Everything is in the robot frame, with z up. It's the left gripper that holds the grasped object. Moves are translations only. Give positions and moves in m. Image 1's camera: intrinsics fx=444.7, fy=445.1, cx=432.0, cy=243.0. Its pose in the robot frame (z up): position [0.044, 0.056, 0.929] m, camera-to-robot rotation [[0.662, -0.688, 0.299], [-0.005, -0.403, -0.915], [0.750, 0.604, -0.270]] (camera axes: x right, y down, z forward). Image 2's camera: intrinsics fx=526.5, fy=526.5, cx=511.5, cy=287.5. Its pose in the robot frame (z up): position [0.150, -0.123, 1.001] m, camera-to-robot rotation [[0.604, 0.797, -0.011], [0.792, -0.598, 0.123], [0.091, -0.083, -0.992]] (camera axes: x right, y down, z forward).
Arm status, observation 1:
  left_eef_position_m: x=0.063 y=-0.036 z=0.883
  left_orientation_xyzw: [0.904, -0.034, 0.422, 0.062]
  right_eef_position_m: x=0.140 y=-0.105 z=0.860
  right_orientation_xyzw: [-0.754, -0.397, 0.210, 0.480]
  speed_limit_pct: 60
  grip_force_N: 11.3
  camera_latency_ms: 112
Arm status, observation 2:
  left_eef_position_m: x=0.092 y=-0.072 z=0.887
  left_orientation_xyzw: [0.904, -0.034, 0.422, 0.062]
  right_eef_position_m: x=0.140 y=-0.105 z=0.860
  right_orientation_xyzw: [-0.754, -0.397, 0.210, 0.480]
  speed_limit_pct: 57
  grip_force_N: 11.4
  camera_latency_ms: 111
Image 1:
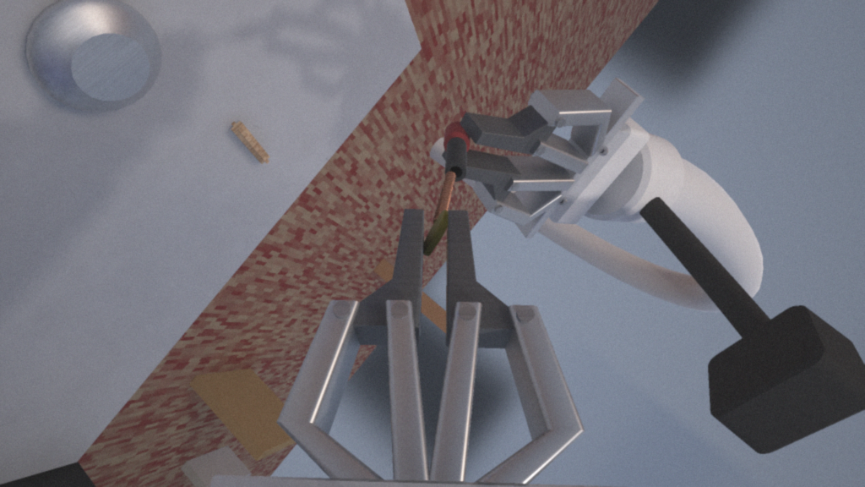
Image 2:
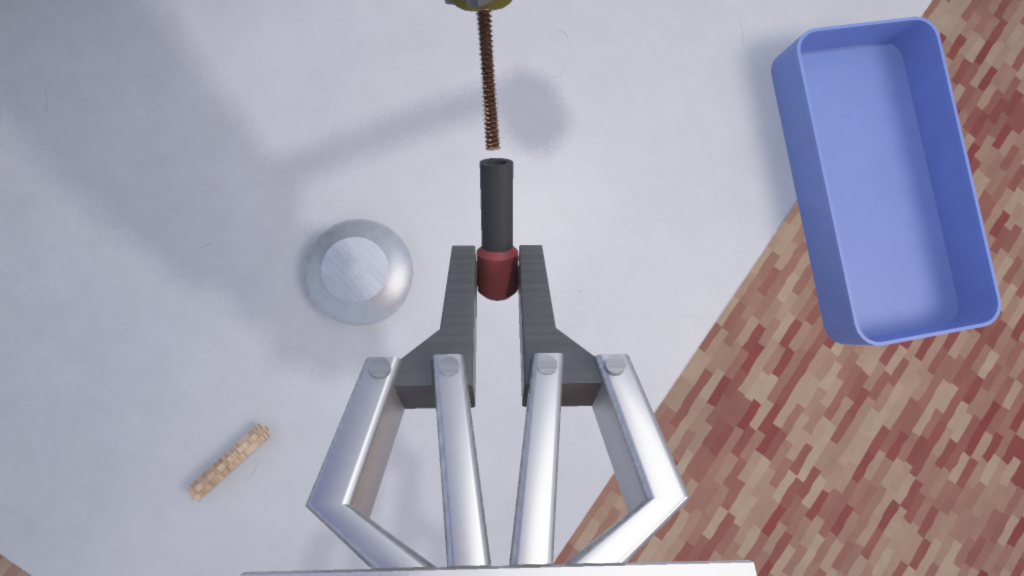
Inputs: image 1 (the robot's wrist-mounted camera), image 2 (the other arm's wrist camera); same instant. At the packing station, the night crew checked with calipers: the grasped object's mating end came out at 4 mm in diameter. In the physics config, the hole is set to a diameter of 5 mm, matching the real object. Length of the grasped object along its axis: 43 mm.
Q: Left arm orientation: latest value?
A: [0.904, -0.034, 0.422, 0.062]

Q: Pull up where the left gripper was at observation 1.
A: x=0.063 y=-0.036 z=0.883
